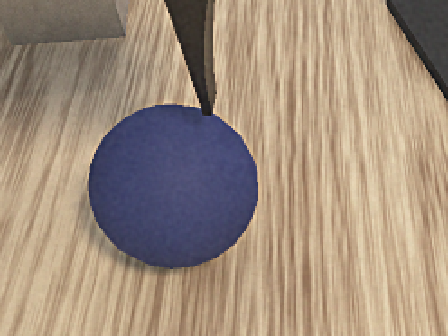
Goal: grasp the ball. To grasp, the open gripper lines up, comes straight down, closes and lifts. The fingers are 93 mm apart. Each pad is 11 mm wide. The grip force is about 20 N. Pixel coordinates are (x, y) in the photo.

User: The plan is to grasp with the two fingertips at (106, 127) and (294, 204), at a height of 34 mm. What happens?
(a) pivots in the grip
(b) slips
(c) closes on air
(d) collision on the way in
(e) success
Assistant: e
